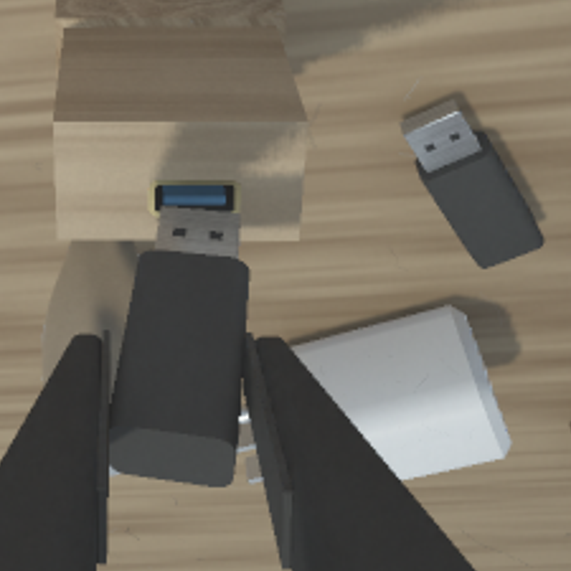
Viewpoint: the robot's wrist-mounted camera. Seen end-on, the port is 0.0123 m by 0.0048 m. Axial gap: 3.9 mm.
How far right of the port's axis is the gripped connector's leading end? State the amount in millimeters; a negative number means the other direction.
0.5

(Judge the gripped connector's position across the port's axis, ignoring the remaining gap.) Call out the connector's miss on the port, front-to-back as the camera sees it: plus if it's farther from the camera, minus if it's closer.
+1.3 mm

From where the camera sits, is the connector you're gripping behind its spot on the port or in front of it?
Behind

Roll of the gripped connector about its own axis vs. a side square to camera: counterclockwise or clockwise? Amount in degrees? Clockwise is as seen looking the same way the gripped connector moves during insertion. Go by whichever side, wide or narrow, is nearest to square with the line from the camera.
4 degrees counterclockwise

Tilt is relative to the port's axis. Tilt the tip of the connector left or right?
Left

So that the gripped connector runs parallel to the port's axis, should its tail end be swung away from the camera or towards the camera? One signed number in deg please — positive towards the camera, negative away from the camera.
6
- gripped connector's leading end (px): (200, 220)
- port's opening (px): (194, 198)
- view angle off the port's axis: 33 degrees
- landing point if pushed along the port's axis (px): (198, 205)
